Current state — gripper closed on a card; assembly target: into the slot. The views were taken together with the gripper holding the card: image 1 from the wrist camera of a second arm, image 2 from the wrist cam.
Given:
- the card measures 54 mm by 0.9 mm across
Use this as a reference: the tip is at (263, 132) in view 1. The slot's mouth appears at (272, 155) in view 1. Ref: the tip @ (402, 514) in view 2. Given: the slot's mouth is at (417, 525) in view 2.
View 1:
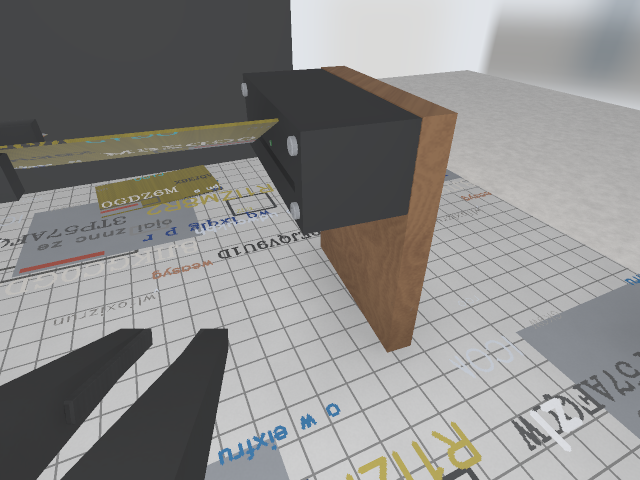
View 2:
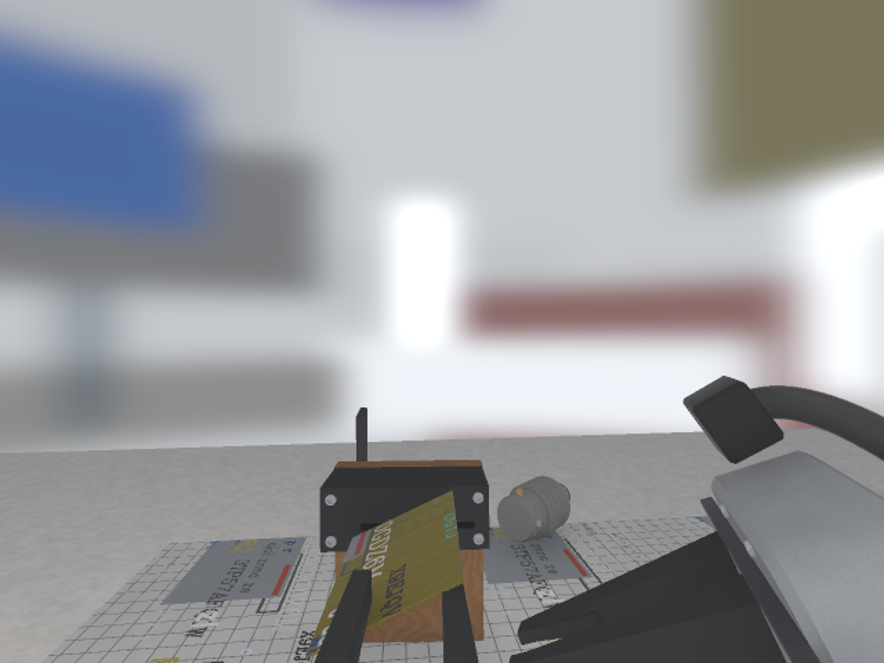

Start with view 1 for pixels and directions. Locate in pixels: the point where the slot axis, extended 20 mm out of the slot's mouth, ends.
(215, 162)

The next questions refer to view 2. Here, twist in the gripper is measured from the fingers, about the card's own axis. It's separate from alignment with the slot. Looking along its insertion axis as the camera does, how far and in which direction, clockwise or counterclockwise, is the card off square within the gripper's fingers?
It's 24.7° counterclockwise off square in the fingers.

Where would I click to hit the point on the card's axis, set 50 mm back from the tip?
(394, 563)

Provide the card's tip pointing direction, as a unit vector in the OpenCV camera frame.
[-0.02, 0.00, 1.00]

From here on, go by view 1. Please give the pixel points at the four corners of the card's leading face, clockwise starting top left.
(253, 139), (277, 119), (278, 122), (254, 141)

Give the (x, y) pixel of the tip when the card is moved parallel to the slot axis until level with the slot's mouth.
(266, 132)

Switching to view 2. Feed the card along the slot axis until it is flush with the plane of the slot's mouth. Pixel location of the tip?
(403, 513)

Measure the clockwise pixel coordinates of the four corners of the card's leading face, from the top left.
(355, 536), (449, 491), (450, 493), (356, 538)

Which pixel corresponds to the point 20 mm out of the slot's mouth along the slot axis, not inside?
(416, 543)

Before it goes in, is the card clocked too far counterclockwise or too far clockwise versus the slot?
counterclockwise

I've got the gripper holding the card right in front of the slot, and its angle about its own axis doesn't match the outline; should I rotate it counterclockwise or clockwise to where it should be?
Rotate it 24.7° clockwise.

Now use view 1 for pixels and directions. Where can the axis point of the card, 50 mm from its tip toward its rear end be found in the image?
(112, 149)

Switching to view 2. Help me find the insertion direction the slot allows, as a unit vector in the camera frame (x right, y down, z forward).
[-0.02, 0.00, 1.00]

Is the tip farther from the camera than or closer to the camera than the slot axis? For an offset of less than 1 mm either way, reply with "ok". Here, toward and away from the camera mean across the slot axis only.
closer

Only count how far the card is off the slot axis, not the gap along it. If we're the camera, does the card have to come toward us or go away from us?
away from us

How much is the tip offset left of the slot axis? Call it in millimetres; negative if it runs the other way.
7.9

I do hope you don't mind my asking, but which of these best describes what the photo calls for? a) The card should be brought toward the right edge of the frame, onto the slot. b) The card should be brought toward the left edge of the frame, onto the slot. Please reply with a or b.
a
